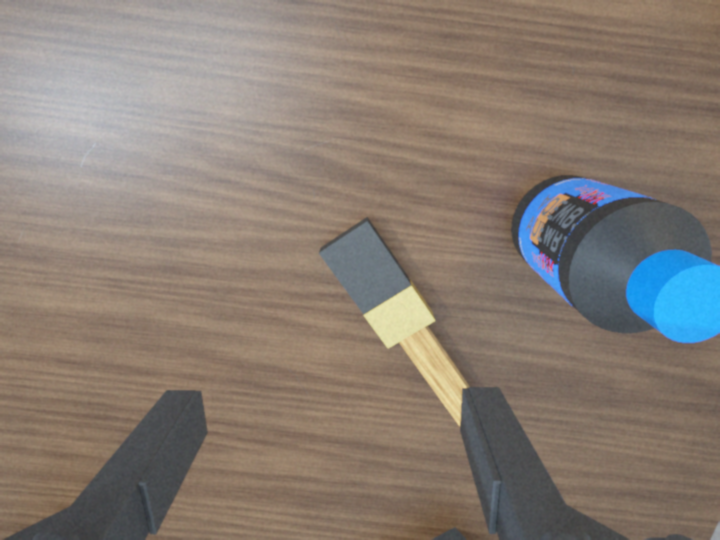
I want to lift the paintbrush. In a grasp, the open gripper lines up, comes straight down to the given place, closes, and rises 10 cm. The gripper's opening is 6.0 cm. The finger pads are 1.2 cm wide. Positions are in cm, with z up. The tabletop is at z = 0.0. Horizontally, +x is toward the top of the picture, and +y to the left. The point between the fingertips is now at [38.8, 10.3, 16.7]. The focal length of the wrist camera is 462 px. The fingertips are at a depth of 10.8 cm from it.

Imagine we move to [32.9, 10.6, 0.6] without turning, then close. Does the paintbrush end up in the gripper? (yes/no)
no

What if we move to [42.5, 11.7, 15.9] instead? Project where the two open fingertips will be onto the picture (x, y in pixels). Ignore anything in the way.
[140, 252] and [405, 247]

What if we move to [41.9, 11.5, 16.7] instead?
[136, 289] and [416, 284]
